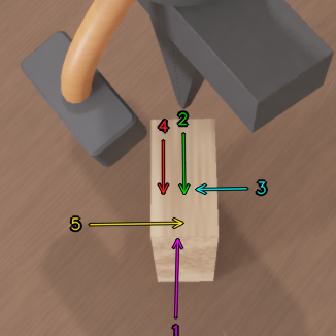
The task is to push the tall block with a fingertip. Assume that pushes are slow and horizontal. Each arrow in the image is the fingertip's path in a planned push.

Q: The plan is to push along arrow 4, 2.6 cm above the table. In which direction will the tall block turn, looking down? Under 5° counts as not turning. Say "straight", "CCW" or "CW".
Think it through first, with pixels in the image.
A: The push goes from (163, 140) to (163, 192).
In the image, it goes mostly down.
The center of mass is at (184, 206). Projected to the push's height, it's at (184, 216).
The push's line passes left of the center of mass.
Pushing down, left of the center of mass, turns it counterclockwise.
Answer: CCW
